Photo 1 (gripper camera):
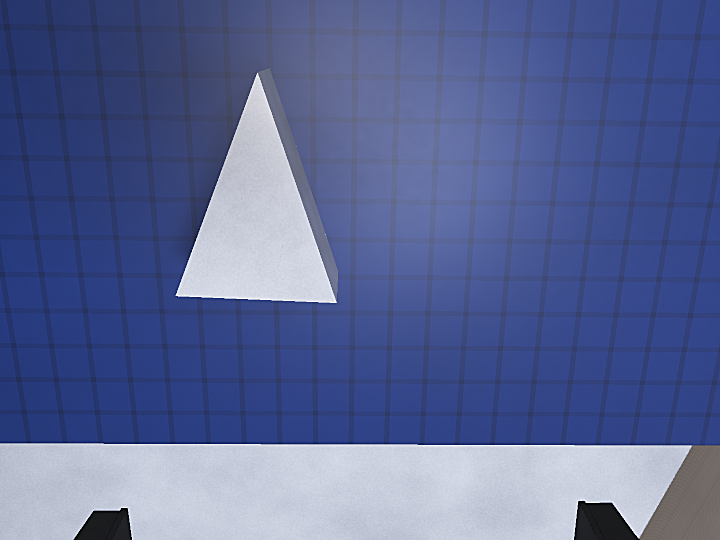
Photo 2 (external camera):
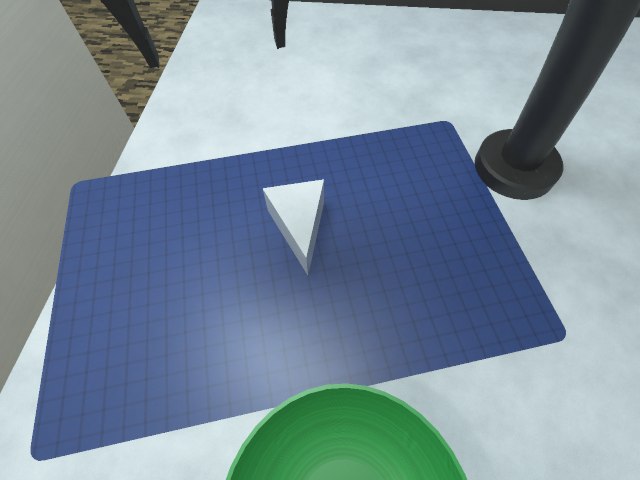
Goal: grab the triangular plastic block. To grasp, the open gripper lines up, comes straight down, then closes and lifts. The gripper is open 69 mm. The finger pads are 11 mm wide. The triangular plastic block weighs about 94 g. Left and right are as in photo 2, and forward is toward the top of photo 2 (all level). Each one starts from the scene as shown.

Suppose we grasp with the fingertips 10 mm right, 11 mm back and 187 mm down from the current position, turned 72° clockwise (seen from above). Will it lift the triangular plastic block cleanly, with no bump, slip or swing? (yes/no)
no

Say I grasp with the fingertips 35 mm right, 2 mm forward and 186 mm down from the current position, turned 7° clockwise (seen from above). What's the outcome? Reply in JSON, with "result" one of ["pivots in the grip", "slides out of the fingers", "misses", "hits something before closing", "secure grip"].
{"result": "secure grip"}

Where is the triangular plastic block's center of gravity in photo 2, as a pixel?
[298, 217]

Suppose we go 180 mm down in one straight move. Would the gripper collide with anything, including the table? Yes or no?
Yes

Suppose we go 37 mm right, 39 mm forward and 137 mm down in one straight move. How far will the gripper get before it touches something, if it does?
All the way

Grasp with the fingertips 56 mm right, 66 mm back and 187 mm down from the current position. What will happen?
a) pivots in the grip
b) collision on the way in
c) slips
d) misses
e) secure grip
d

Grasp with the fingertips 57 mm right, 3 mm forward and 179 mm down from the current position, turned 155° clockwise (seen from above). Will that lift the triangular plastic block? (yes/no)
no

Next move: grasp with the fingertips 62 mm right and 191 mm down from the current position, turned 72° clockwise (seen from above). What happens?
A finger hits the triangular plastic block on the way in.
